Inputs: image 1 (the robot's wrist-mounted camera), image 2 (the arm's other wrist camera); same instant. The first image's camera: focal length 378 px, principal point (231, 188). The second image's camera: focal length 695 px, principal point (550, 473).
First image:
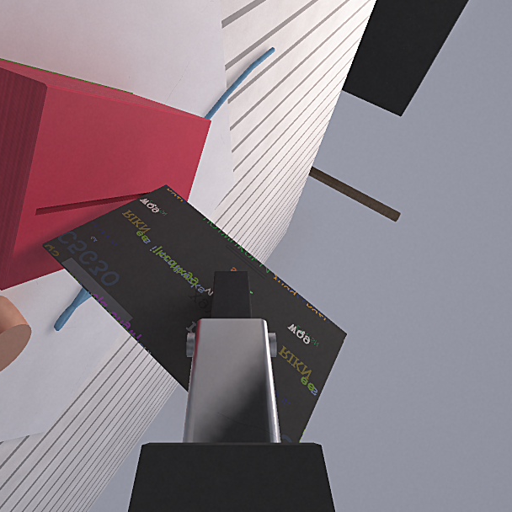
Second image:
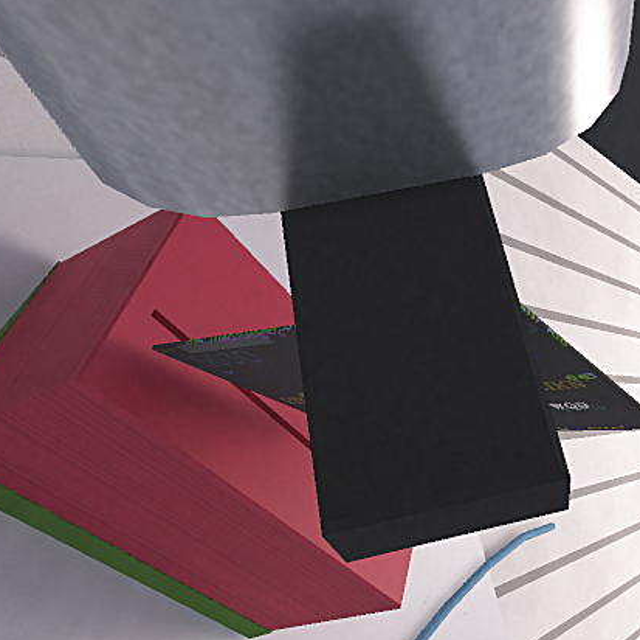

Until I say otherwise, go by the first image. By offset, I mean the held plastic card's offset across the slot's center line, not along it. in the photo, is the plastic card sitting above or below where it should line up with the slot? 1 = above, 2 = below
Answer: 2
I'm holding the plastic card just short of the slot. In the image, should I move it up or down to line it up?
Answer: up
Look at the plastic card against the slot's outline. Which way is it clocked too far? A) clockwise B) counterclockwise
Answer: B
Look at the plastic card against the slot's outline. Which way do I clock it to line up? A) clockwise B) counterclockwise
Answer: A
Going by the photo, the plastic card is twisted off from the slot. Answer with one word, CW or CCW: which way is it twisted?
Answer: CCW
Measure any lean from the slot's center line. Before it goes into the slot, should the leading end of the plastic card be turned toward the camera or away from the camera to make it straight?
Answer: away
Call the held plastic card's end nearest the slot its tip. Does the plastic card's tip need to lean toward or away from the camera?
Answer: It needs to lean away from the camera.
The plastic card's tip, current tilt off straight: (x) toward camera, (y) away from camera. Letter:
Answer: x
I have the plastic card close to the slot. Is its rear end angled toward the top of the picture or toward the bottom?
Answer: Bottom
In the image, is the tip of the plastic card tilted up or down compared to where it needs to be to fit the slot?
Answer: up
